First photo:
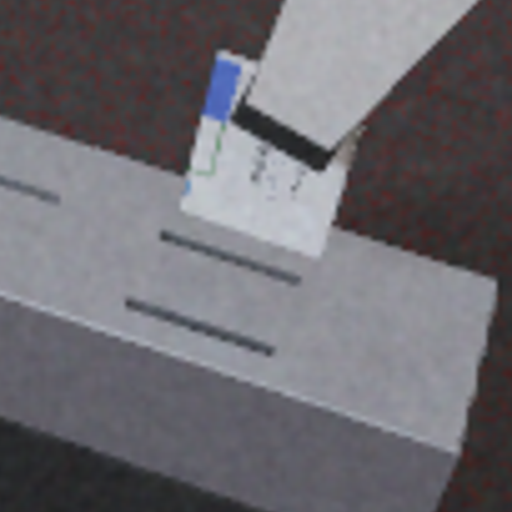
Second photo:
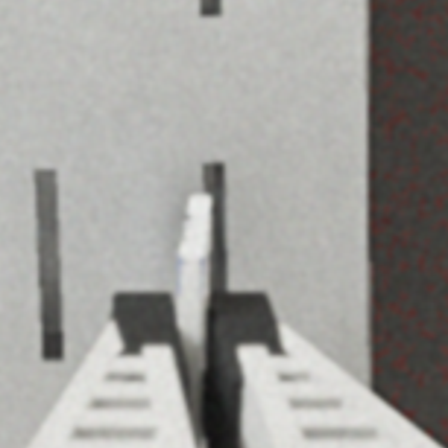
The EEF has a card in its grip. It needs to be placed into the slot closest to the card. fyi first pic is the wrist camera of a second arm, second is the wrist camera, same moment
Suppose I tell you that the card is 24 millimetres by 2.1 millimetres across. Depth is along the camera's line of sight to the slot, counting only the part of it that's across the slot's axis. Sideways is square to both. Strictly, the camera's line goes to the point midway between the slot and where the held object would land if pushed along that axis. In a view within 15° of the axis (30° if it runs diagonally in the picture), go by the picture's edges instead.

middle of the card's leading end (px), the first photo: [250, 231]
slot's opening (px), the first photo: [228, 257]
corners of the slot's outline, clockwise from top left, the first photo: [160, 229], [301, 276], [298, 286], [156, 238]
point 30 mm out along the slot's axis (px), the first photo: [275, 108]
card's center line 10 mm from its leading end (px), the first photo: [263, 185]
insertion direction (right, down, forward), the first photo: [-0.15, 0.74, 0.66]
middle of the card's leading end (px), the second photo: [198, 296]
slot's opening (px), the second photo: [216, 260]
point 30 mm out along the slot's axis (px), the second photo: [251, 327]
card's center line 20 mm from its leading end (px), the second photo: [193, 342]
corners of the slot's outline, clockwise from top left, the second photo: [202, 162], [225, 161], [229, 355], [206, 356]
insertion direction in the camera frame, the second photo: [0.01, -0.15, 0.99]
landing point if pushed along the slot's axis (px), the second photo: [191, 278]
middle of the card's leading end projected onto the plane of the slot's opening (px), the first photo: [237, 271]

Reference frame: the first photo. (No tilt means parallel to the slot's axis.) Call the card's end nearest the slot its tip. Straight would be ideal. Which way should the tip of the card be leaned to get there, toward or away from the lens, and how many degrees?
Toward the lens, 8°

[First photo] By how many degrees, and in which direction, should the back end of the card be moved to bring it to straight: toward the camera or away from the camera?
8°, away from the camera

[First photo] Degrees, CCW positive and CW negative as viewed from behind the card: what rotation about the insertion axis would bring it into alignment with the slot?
2°

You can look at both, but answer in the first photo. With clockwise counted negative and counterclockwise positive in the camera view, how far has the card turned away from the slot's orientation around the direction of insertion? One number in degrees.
-2°

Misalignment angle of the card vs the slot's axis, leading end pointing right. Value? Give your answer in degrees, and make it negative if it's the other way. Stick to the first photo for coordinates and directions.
1

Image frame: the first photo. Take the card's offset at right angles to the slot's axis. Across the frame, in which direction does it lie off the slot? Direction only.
right

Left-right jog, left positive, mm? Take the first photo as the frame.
2 mm

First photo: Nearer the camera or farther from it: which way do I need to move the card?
Farther from it.

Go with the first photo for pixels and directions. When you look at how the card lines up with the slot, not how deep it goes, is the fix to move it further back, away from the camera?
Yes

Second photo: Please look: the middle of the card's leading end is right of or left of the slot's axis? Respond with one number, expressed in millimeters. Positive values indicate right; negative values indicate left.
-4

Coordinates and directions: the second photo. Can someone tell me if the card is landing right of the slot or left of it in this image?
It's landing left of it.

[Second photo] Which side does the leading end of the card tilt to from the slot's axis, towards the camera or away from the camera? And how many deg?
4° away

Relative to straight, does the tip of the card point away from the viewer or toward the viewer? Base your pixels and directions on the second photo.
away
